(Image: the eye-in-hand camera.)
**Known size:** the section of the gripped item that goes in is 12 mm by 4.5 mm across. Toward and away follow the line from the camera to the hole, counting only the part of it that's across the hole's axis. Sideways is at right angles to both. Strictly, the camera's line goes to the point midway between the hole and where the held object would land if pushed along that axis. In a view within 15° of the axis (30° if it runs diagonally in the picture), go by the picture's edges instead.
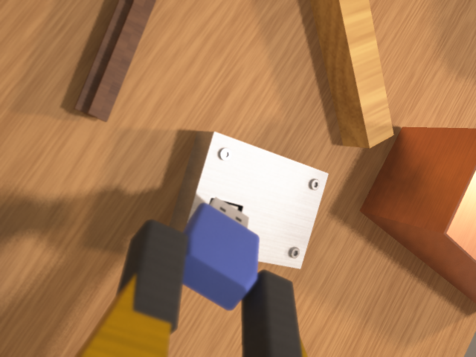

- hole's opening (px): [225, 209]
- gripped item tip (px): [228, 212]
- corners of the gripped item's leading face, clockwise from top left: [215, 195], [249, 217], [241, 228], [207, 207]
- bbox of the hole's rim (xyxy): [206, 197, 243, 220]
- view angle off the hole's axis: 30°
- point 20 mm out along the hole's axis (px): [259, 223]
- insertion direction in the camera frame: [-0.48, -0.13, 0.87]
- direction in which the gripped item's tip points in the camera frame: [0.10, -0.32, 0.94]
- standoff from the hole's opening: 7.7 mm
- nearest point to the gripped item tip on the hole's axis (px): [237, 214]
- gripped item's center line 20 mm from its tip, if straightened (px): [265, 228]
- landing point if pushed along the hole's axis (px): [217, 207]
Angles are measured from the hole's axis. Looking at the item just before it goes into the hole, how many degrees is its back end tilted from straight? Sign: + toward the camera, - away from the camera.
+27°
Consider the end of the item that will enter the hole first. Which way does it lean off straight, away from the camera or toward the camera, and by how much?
Away from the camera, 27°
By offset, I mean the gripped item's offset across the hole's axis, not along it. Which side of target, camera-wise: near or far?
Near.
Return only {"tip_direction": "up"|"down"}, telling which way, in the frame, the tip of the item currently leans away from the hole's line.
{"tip_direction": "up"}
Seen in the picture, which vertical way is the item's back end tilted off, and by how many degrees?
Down, 24°
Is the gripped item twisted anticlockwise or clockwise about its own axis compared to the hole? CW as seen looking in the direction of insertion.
clockwise
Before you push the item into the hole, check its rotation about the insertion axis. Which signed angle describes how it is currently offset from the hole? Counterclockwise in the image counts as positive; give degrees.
-11°
